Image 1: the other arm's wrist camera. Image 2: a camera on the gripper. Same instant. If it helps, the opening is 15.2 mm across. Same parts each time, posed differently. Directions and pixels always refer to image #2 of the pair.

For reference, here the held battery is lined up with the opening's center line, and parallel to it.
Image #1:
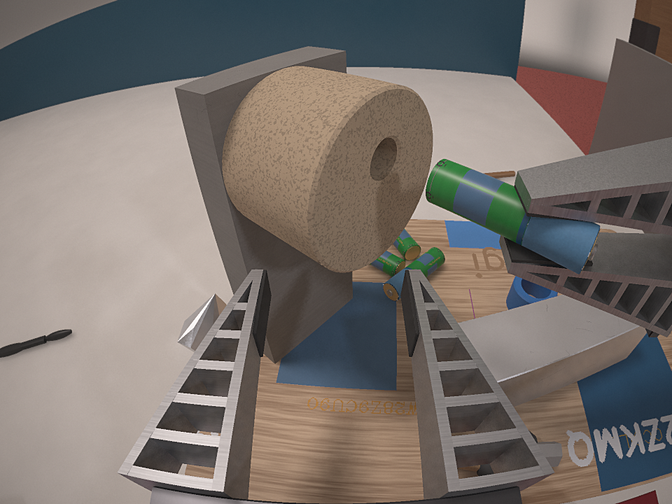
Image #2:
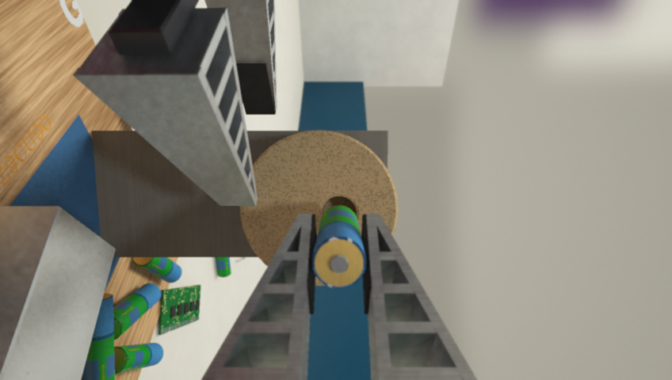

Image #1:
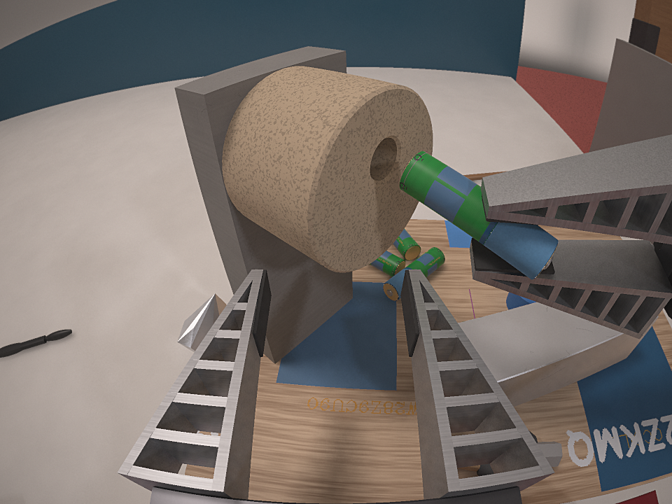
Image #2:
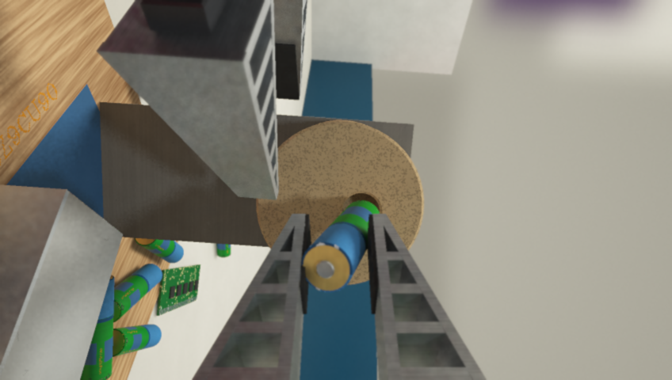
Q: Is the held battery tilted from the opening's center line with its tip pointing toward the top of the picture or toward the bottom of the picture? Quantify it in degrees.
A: 2° up
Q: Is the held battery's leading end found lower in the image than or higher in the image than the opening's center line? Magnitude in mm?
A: 0.1 mm lower
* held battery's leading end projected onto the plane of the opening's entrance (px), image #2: (361, 212)
